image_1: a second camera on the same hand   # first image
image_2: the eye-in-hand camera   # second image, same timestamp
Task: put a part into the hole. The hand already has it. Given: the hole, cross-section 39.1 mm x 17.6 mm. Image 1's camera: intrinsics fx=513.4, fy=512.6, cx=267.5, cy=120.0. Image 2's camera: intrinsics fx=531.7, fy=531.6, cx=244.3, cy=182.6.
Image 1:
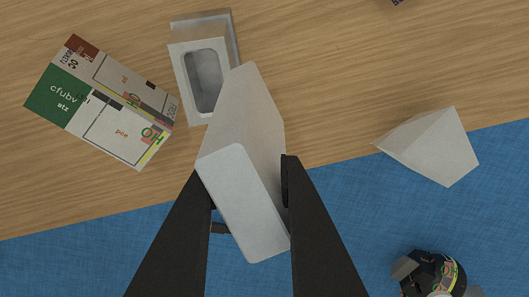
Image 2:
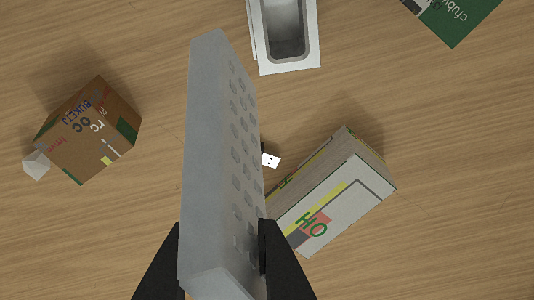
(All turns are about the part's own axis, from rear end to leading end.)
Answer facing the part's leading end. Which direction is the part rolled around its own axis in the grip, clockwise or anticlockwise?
clockwise
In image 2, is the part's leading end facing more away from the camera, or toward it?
away
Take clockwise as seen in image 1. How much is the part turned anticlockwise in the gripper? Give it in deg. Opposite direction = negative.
+25
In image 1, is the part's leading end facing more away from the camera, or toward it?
away
